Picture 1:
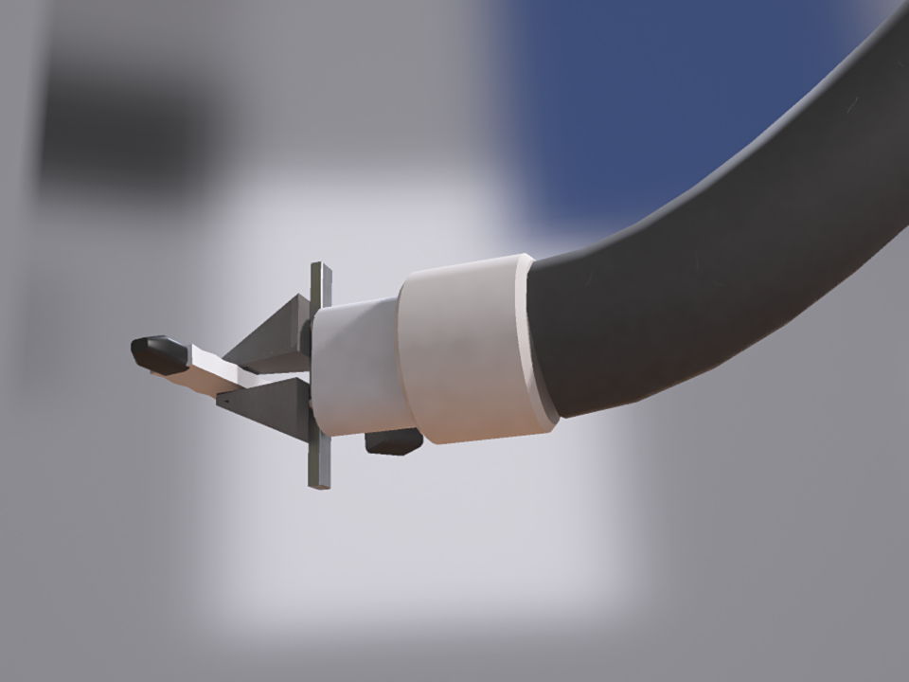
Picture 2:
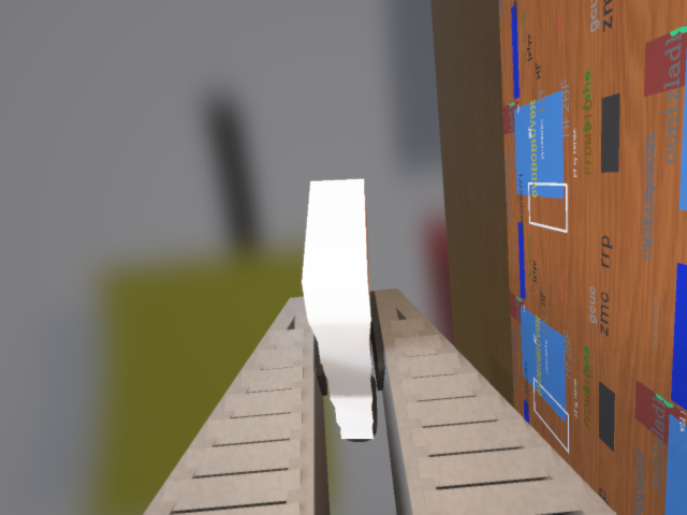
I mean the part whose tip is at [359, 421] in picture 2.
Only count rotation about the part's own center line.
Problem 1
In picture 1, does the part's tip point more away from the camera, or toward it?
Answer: toward
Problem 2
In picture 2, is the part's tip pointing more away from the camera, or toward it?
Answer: away
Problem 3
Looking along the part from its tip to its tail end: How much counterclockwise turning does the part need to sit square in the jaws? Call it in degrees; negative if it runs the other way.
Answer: -5
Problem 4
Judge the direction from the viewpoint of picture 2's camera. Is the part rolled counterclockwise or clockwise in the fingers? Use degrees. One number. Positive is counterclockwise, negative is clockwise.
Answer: -5
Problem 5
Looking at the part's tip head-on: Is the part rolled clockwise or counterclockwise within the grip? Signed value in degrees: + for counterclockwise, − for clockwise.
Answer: 5
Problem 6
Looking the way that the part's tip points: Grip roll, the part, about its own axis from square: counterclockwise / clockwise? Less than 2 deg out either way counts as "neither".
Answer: clockwise
